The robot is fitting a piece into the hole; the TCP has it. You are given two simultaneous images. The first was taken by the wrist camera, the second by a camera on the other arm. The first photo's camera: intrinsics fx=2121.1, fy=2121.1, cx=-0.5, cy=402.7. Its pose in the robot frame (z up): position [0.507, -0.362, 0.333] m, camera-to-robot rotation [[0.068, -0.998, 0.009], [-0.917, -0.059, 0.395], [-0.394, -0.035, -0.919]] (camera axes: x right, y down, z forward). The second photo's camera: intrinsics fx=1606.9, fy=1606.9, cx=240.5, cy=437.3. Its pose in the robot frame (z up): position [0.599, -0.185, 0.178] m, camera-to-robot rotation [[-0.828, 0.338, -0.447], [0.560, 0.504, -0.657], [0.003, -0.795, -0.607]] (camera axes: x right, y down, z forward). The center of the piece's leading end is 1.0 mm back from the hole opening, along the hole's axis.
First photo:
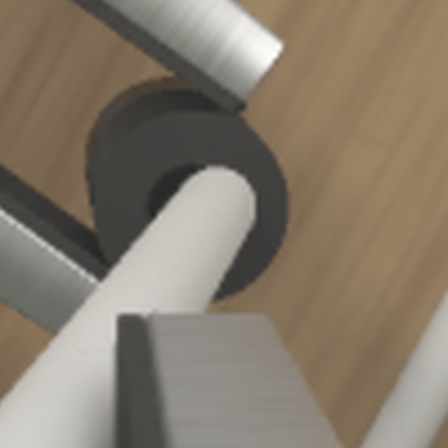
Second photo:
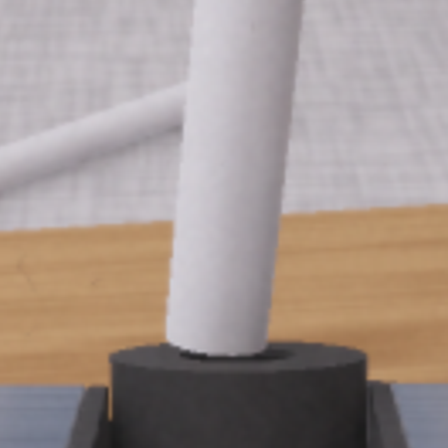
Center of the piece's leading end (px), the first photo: (216, 207)
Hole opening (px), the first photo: (191, 209)
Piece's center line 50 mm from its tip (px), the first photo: (162, 286)
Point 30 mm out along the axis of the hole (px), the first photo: (212, 254)
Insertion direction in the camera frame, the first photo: [0.01, -0.24, 0.97]
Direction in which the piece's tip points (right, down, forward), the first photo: [0.20, -0.24, 0.95]
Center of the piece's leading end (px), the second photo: (216, 340)
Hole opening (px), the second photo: (238, 354)
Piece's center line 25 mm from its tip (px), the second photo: (243, 58)
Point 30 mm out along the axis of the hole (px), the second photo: (237, 7)
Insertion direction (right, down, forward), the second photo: [0.00, 0.98, 0.17]
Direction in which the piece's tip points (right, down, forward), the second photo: [-0.10, 0.94, 0.32]
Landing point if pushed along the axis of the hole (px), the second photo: (216, 351)
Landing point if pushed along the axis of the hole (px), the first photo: (216, 205)
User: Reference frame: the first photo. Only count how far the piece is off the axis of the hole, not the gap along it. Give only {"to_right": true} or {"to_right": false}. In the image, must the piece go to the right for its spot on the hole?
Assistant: {"to_right": false}
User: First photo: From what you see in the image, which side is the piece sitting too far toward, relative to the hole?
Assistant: The right
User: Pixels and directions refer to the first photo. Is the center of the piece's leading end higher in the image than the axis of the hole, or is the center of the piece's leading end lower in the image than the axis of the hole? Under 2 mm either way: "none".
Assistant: none
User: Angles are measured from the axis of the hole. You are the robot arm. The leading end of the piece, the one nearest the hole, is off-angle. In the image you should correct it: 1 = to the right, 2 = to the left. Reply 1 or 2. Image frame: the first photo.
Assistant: 2
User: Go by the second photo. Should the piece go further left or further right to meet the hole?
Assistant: right
